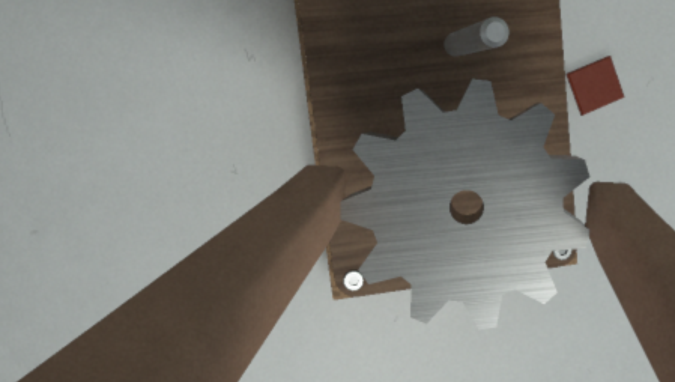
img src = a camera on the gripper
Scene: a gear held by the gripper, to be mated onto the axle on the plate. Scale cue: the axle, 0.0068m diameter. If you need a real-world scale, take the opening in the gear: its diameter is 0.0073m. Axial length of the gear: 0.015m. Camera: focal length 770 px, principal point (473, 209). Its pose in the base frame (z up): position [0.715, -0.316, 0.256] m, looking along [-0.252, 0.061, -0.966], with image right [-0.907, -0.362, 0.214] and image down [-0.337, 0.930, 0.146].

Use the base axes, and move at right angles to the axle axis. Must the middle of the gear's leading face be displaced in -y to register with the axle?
yes

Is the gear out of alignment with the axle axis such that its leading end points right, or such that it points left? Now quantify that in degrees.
right, 12°

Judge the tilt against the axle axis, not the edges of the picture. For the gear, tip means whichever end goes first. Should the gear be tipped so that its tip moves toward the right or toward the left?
Its tip should move toward the left.

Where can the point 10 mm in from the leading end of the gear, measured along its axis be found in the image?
(466, 204)

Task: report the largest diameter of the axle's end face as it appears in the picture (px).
20 px

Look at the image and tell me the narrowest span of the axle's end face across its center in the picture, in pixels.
19 px

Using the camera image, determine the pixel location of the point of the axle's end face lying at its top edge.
(495, 21)

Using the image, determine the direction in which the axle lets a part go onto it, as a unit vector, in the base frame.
[0.00, 0.00, -1.00]

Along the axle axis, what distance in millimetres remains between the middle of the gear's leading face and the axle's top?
Unclear when looking along the axis: about 0 to 17 mm. A look from the side would settle it.

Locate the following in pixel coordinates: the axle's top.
(495, 31)

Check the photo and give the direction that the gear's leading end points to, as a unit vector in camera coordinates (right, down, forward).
[0.00, -0.13, 0.99]

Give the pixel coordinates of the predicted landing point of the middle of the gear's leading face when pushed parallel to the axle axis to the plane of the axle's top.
(462, 195)

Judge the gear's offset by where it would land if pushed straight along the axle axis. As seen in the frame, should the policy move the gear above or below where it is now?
Above

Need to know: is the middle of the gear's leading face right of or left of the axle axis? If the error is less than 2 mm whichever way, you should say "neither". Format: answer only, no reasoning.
left

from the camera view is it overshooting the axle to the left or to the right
to the left

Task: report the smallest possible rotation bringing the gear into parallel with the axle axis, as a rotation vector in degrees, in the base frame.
[3, -12, 0]
